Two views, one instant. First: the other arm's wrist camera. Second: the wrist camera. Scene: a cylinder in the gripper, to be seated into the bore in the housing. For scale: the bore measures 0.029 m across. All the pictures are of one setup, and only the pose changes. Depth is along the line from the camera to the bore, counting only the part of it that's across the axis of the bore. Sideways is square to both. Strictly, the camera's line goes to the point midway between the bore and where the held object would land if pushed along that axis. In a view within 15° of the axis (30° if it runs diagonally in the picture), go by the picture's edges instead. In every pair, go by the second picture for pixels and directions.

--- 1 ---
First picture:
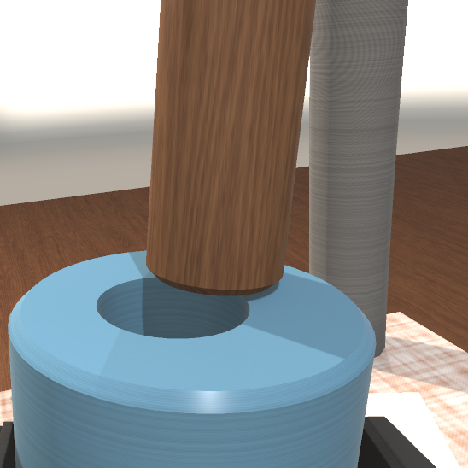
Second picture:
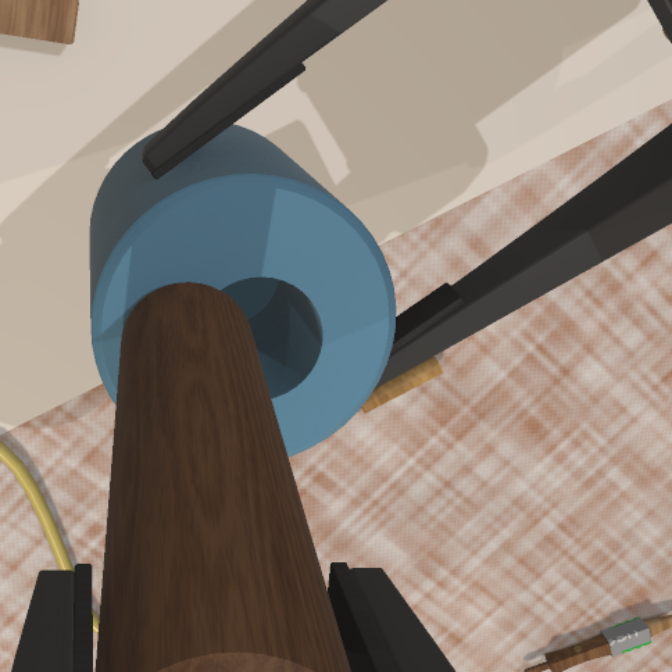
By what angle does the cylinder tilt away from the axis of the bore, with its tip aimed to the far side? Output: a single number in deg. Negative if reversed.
1
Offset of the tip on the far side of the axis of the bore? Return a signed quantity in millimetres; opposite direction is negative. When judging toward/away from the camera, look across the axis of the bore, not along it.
-5.8
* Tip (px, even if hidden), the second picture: (186, 342)
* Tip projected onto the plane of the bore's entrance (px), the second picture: (186, 340)
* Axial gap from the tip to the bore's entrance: 0.9 mm

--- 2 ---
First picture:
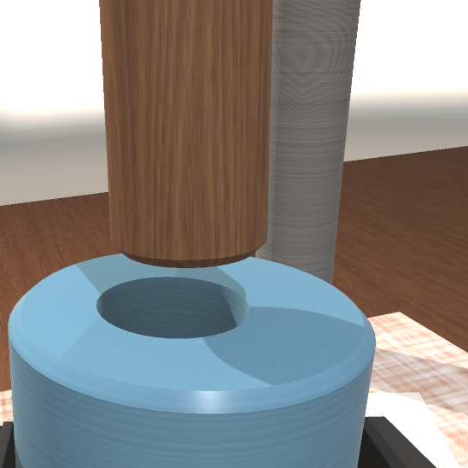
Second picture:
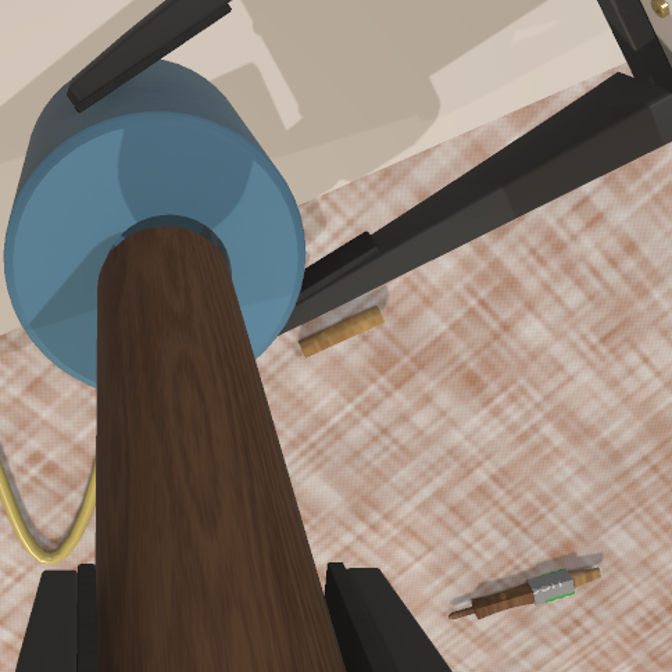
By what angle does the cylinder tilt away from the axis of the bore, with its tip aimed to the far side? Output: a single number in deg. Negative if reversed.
-4
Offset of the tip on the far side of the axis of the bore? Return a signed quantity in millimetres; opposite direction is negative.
-2.3
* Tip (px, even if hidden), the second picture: (164, 285)
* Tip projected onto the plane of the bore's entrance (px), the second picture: (160, 268)
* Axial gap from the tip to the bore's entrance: 11.3 mm

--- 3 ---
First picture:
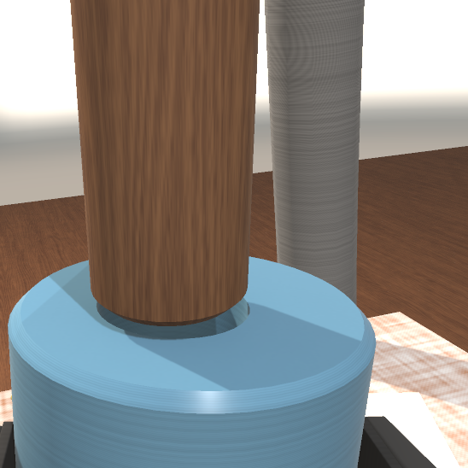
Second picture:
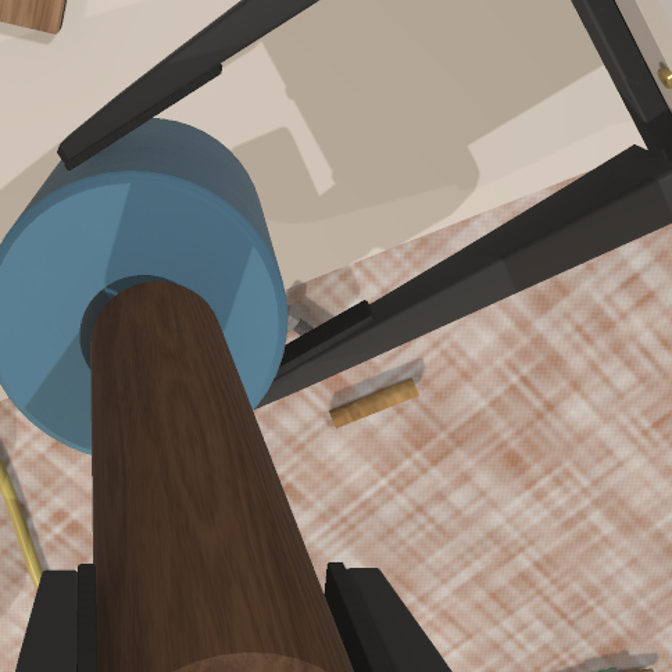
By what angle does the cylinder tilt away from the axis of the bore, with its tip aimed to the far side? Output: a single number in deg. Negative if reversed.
1
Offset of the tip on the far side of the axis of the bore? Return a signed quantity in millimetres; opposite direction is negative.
-0.7
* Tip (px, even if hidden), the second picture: (156, 341)
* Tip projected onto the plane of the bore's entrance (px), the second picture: (156, 336)
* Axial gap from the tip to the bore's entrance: 3.5 mm

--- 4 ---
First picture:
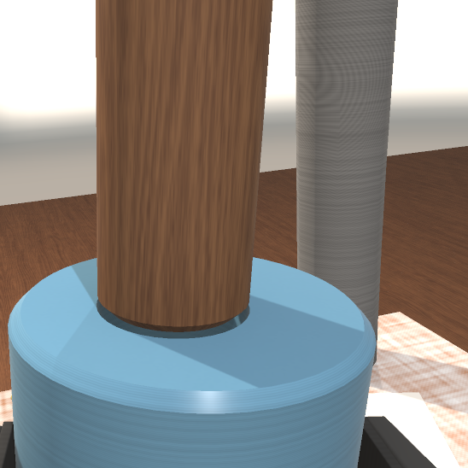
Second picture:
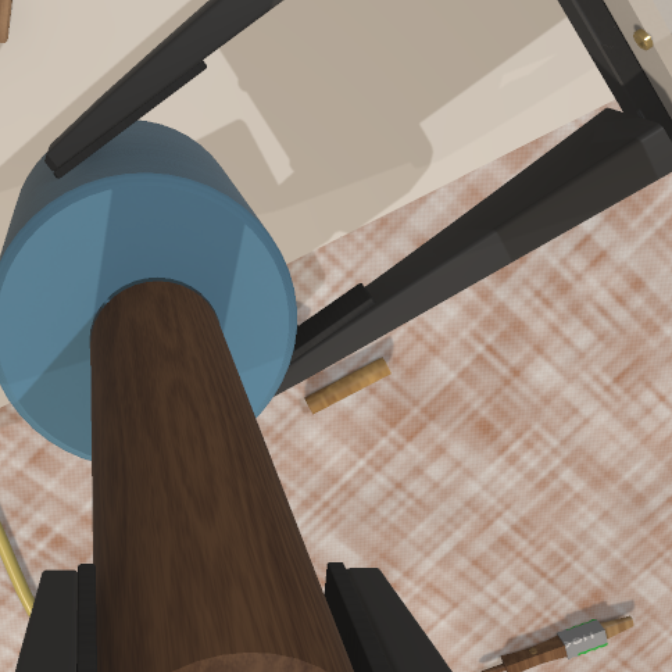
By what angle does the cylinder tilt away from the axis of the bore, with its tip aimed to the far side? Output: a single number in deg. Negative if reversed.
0
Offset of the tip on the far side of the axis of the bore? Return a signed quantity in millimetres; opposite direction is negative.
0.0
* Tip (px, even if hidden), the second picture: (156, 341)
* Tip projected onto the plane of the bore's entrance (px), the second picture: (156, 341)
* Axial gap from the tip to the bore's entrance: 0.1 mm
